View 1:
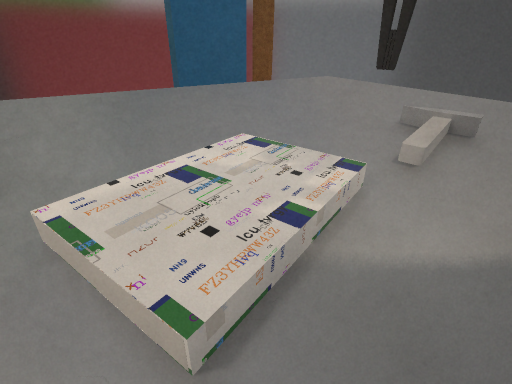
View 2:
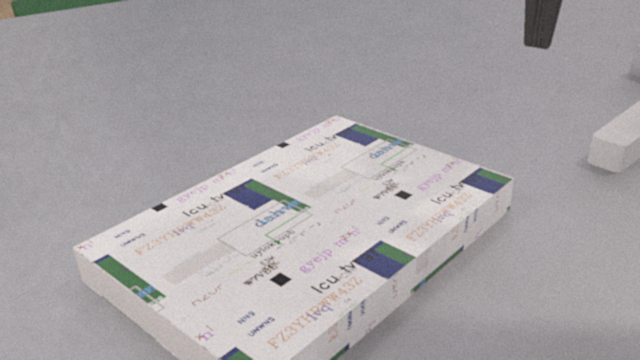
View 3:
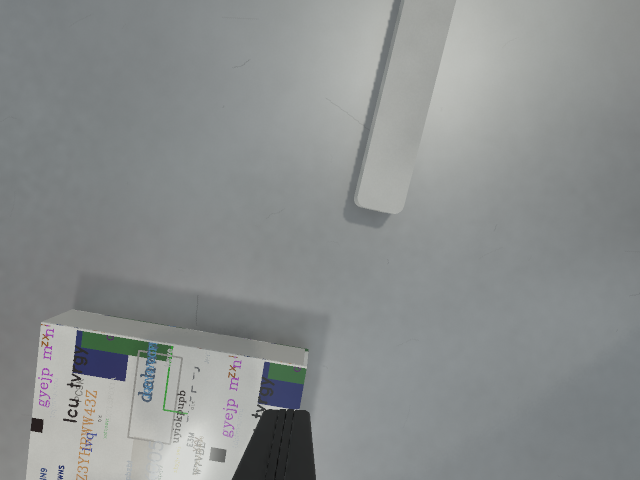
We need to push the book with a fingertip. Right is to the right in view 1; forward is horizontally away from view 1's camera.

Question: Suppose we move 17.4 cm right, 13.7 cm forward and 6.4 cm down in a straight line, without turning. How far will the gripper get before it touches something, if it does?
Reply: All the way
